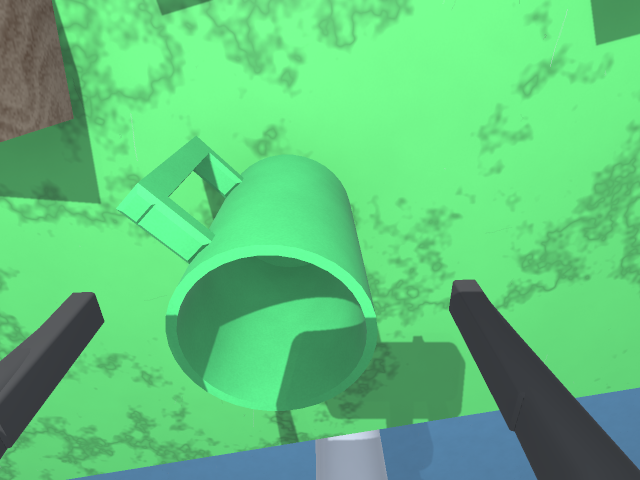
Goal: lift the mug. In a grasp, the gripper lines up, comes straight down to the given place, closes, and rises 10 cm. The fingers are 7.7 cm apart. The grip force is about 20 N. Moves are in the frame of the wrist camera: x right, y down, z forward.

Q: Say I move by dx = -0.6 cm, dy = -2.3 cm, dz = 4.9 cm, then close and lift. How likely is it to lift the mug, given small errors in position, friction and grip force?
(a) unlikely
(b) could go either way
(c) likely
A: a

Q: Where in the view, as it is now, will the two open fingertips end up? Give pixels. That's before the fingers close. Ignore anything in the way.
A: [163, 215] and [386, 208]
